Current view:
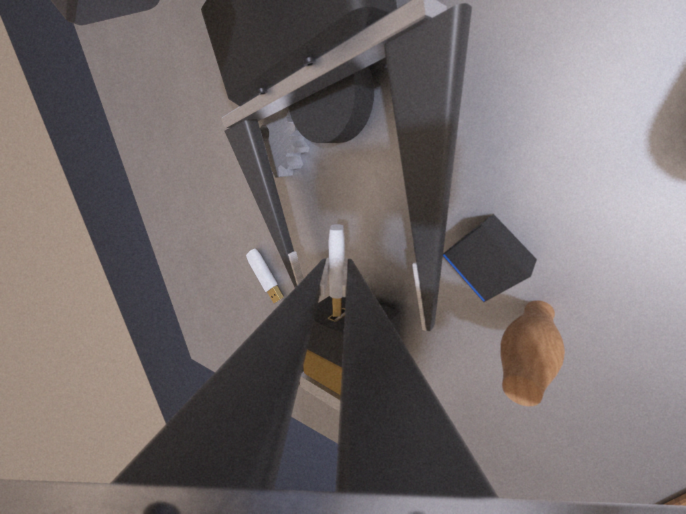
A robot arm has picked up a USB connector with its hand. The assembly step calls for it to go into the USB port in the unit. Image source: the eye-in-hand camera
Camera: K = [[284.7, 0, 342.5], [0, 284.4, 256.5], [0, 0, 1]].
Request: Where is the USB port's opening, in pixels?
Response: [339, 314]

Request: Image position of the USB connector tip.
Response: [337, 311]

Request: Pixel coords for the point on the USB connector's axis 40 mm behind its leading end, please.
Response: [336, 243]

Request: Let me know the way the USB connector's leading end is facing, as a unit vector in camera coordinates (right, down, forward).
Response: [0.00, 0.94, 0.34]

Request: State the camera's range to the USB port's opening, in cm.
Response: 16.6 cm

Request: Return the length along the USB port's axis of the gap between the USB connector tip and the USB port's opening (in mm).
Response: 3 mm

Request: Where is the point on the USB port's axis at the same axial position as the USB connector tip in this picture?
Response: [339, 310]

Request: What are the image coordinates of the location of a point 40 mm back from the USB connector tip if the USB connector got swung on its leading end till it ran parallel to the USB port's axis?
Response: [334, 244]

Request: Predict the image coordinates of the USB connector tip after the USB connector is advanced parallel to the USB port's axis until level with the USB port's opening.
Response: [337, 315]

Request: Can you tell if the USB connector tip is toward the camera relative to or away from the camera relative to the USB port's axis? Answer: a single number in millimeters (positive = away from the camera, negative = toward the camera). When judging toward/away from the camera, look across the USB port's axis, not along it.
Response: -1

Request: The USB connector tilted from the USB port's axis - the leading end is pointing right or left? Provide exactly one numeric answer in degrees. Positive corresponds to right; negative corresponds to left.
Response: -1.9

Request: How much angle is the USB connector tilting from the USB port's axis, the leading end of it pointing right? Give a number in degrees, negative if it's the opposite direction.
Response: -1.9

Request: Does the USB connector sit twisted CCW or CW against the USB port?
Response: It sits twisted 35.4° CCW.

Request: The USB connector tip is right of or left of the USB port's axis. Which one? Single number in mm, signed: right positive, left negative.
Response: -1

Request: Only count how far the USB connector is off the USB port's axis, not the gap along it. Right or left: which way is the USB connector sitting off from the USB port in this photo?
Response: left
